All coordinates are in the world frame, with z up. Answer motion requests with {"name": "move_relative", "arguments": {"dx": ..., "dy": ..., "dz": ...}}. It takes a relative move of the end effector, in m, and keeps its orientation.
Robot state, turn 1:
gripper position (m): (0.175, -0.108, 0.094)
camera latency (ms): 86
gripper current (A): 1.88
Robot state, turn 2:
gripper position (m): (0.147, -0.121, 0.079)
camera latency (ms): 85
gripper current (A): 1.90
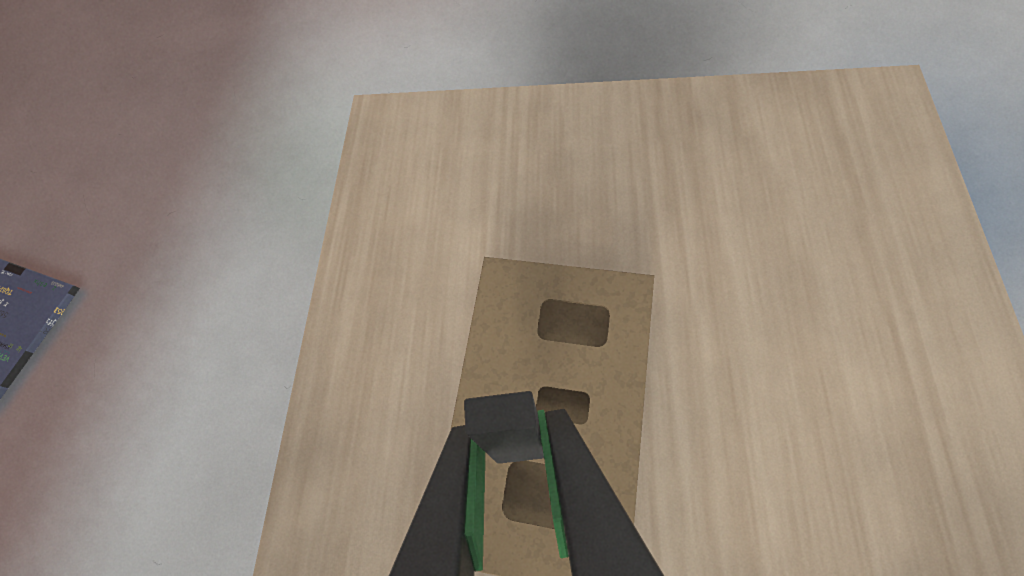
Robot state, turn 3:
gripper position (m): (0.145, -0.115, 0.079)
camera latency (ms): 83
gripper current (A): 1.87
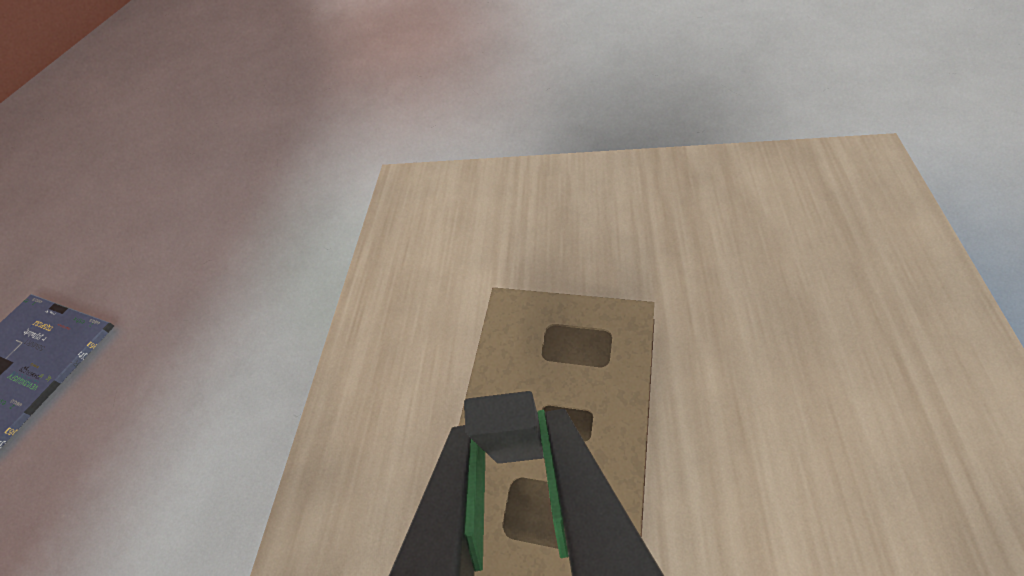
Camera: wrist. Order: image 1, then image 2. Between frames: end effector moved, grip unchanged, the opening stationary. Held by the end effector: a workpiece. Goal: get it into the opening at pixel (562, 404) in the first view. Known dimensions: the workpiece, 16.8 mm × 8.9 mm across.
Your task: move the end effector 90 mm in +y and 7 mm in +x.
{"name": "move_relative", "arguments": {"dx": 0.007, "dy": 0.090, "dz": 0.000}}
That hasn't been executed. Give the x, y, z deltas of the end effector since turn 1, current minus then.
(-0.030, -0.007, -0.015)
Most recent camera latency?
83 ms
